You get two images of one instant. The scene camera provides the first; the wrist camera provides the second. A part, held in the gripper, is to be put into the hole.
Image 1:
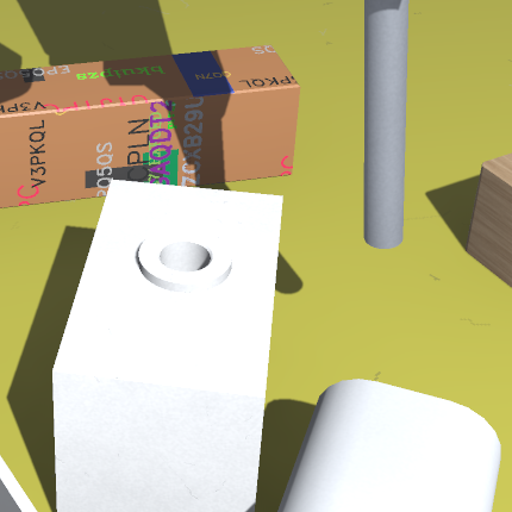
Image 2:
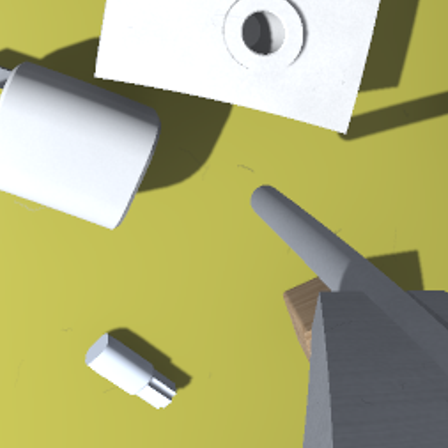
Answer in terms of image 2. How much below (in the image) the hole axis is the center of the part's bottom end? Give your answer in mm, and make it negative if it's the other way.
43.6
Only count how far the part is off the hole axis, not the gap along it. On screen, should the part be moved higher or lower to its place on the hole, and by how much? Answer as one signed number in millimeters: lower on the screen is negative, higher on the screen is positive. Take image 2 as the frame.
+43.6 mm
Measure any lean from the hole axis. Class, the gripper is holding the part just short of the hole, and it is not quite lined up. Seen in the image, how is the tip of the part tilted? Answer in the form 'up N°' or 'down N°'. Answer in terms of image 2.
down 6°
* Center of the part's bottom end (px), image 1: [383, 237]
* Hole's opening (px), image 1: [185, 254]
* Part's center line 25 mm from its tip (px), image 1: [384, 141]
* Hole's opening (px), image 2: [264, 32]
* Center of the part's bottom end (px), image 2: [265, 200]
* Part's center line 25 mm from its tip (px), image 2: [297, 228]
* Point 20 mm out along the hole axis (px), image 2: [292, 37]
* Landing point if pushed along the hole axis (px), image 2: [262, 197]
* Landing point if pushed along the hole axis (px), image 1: [381, 246]
